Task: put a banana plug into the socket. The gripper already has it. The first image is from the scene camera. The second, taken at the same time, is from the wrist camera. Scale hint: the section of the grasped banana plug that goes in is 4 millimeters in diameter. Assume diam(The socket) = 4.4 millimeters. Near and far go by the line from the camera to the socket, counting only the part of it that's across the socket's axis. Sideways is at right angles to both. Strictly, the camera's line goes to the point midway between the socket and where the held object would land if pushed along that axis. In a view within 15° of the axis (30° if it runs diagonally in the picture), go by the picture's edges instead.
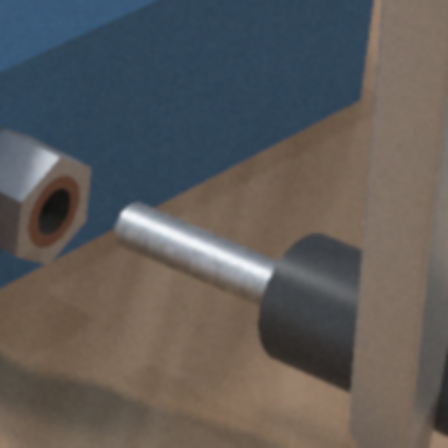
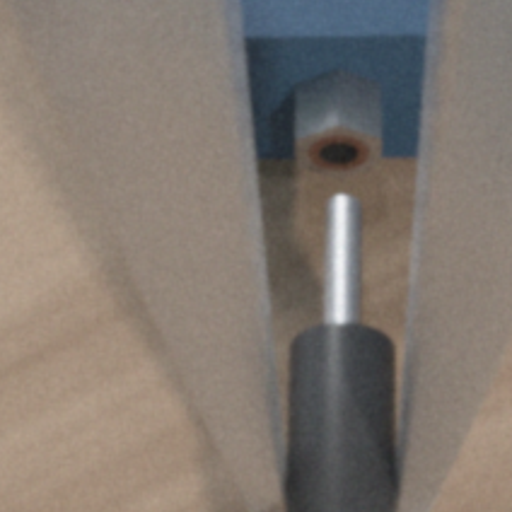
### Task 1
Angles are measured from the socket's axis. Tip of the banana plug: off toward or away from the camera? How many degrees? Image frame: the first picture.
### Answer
Away, 3°
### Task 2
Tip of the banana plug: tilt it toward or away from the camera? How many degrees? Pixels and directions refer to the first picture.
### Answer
Toward, 3°
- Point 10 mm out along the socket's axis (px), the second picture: (339,234)
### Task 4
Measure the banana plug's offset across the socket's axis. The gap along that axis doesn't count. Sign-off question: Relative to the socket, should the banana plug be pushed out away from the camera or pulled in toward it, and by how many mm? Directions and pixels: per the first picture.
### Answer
Out away from the camera, 0.8 mm
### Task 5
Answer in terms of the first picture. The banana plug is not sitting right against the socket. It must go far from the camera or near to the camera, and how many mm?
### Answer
Far from the camera, by 0.8 mm.
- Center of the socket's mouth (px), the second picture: (338,153)
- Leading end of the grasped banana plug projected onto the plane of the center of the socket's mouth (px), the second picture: (343,142)
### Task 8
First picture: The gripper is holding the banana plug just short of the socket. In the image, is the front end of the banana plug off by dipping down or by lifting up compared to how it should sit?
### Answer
down
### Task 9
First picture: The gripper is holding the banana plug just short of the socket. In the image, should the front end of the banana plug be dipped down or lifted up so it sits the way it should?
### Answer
up
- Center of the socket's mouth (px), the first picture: (54,211)
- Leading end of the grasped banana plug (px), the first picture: (126,222)
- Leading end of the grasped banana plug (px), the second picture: (343,202)
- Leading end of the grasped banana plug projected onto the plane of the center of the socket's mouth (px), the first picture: (59,189)
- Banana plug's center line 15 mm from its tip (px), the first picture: (269,284)
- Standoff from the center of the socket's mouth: 7.2 mm
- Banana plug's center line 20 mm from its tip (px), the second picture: (342,367)
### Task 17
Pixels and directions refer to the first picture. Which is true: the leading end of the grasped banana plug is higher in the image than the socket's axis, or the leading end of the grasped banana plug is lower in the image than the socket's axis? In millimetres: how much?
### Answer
1.9 mm higher
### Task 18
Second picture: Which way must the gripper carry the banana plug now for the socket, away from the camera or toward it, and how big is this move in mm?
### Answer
Away from the camera, 2.0 mm.
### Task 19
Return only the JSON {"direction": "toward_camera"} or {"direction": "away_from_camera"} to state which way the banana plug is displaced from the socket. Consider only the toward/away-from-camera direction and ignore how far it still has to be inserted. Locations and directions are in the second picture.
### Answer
{"direction": "toward_camera"}
